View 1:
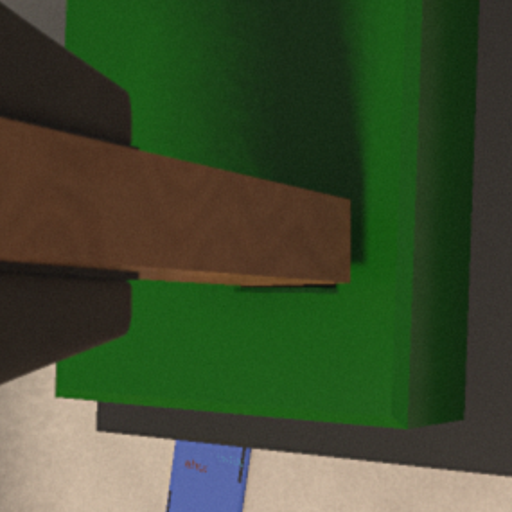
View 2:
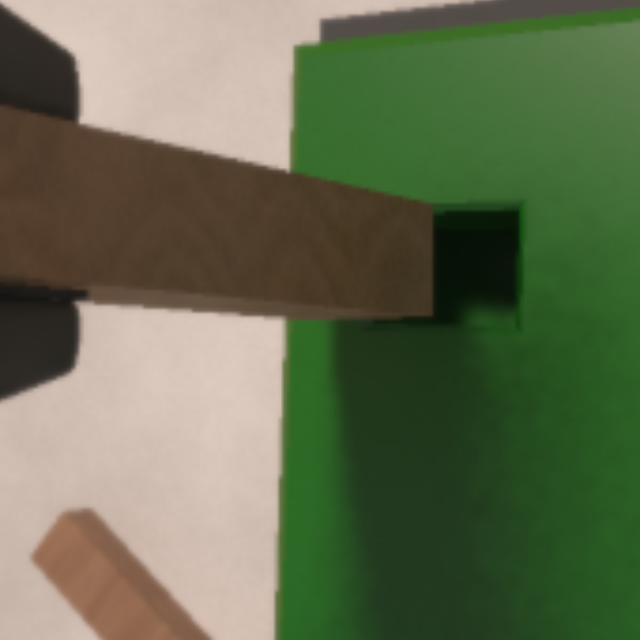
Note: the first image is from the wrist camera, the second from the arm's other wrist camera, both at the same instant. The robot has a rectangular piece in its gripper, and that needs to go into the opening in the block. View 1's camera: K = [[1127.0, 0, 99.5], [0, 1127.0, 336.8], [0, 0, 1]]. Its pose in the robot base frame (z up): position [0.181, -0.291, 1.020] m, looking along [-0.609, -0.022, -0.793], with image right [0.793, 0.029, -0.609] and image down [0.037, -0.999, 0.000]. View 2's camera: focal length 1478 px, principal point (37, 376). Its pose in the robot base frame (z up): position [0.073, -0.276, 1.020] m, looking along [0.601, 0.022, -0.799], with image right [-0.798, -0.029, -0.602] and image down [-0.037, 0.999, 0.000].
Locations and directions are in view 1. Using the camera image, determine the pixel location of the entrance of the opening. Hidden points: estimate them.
(285, 246)
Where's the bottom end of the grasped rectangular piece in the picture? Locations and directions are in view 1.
(300, 244)
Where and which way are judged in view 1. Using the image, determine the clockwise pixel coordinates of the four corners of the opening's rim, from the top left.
(240, 207), (336, 204), (333, 287), (238, 286)
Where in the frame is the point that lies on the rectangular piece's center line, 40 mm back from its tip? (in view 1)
(87, 214)
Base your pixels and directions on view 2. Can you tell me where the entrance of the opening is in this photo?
(440, 268)
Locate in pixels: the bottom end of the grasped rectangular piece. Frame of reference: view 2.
(367, 264)
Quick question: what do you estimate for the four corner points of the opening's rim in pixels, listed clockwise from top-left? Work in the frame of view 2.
(372, 213), (517, 208), (513, 326), (368, 323)
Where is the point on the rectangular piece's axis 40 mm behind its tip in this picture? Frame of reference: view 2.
(47, 217)
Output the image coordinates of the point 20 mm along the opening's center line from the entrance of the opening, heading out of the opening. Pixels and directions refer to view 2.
(331, 251)
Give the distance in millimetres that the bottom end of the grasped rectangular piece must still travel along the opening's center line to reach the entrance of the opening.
4.7 mm
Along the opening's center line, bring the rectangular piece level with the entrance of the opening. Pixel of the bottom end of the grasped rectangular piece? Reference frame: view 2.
(391, 267)
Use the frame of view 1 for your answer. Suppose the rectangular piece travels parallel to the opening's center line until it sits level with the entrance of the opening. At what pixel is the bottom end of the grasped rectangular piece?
(320, 247)
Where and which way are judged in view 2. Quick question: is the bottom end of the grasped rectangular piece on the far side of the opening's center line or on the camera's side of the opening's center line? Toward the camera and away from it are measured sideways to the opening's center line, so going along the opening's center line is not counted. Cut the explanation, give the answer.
Far side
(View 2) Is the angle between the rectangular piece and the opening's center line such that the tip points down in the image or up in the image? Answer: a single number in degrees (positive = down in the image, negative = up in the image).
0
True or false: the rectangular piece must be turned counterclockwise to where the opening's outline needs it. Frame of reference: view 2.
False
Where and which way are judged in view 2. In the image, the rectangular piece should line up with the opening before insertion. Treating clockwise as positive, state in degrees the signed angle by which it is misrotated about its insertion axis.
-2°
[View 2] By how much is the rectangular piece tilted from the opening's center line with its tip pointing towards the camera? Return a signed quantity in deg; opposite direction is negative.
3
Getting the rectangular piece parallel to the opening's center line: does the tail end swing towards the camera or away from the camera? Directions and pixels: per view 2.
Towards
